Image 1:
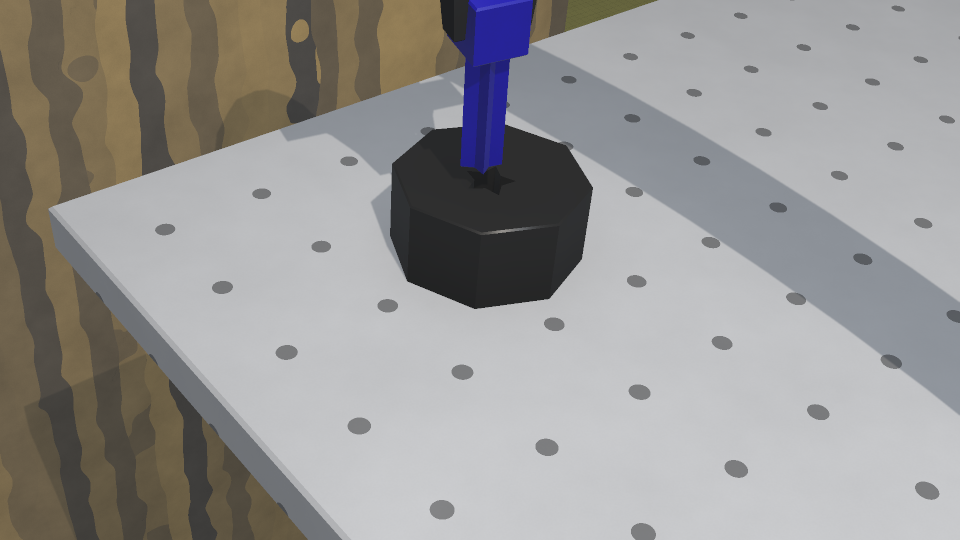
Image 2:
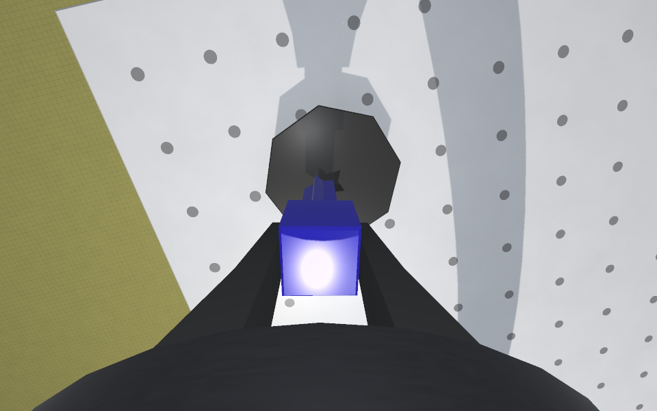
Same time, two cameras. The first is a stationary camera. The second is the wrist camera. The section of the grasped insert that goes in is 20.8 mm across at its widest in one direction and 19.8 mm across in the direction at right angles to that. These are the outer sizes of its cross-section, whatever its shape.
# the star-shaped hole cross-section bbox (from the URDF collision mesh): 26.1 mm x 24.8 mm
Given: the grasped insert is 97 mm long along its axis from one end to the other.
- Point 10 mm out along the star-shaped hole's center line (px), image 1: x=490, y=163
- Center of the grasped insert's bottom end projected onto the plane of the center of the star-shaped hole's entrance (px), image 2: x=319, y=184
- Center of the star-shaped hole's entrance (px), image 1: x=489, y=180
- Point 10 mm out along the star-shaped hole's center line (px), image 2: x=329, y=186
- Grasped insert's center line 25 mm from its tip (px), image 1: x=482, y=121
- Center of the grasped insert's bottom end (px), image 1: x=480, y=162
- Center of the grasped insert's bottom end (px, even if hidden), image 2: x=320, y=188
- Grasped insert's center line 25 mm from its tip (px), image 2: x=320, y=199
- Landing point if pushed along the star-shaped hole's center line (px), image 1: x=478, y=183
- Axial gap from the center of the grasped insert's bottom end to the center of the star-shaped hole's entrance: 12.6 mm

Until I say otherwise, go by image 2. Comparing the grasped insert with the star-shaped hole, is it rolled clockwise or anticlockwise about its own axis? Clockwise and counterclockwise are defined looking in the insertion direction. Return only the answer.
Clockwise

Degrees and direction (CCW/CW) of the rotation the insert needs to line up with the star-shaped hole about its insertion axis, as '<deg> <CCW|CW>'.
13 CCW

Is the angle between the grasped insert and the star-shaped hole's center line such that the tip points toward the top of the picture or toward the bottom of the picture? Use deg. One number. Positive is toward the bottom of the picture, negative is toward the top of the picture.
-3

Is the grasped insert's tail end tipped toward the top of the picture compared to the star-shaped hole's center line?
No
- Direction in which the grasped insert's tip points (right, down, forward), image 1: [-0.05, 0.73, 0.68]
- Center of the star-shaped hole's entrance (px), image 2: x=328, y=183
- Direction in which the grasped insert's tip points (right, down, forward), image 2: [-0.03, -0.32, 0.95]

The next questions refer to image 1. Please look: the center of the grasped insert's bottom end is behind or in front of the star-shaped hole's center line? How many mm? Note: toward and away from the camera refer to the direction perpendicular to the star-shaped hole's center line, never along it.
In front, 3.9 mm

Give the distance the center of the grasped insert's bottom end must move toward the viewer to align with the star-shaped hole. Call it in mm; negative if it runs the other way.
-3.9
